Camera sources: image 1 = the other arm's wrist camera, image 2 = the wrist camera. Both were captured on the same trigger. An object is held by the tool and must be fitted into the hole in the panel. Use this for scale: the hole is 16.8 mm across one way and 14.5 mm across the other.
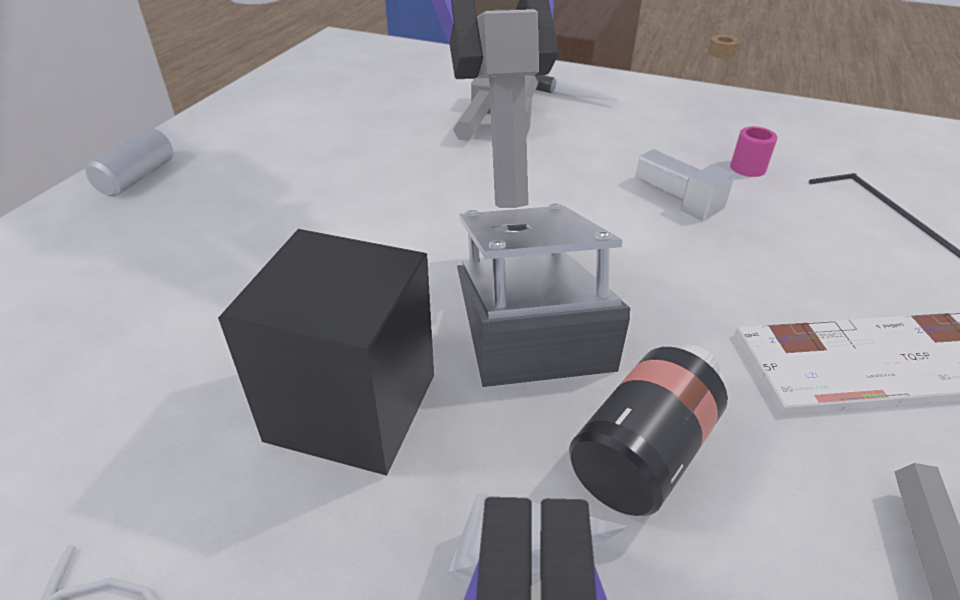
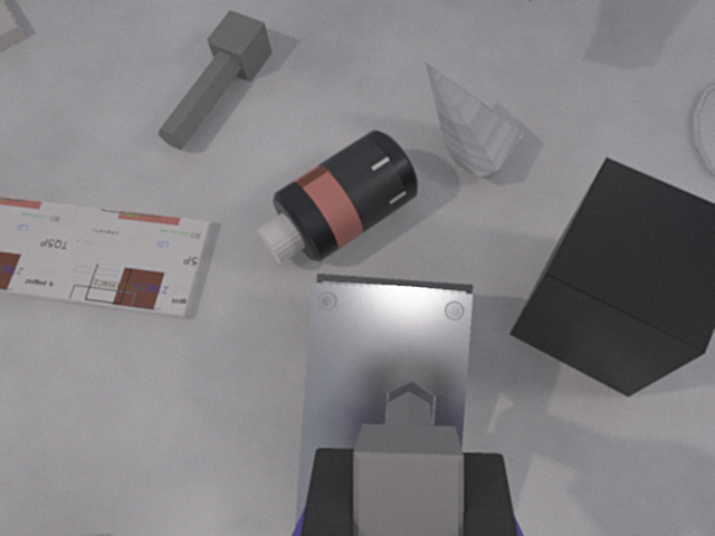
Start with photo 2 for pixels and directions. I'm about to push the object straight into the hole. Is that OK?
Not yet. Twist the object 4 deg clockwise, as seen from its rear end. Then guide it straight in.
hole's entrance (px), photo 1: (511, 227)
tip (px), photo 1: (511, 205)
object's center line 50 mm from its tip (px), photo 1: (506, 77)
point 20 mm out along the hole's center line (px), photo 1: (509, 179)
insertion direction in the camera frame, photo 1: [0.05, 0.95, 0.31]
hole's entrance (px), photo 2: (410, 408)
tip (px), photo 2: (408, 415)
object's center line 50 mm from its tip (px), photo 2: (408, 469)
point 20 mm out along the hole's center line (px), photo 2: (410, 424)
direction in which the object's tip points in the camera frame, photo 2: [0.09, 0.01, 1.00]
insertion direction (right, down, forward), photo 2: [0.09, 0.01, 1.00]
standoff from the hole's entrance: 0.94 cm
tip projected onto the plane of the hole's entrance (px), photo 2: (408, 408)
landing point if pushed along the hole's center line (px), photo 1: (512, 227)
